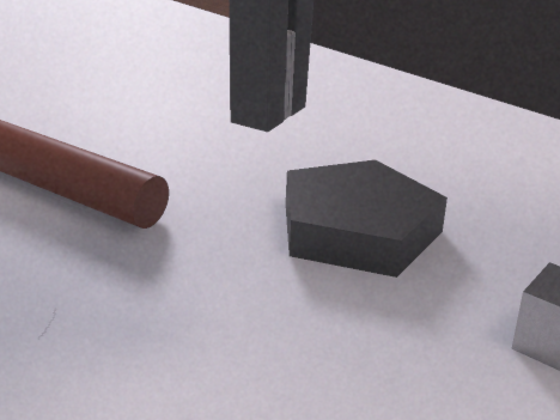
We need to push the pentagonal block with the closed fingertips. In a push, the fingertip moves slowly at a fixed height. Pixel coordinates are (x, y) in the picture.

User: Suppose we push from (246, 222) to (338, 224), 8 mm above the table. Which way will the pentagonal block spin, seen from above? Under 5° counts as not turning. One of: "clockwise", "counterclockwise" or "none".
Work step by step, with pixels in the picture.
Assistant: In the picture, it goes mostly right.
The center of mass is at (358, 212).
The push's line passes below the center of mass.
Pushing right, below the center of mass, turns it counterclockwise.
Answer: counterclockwise
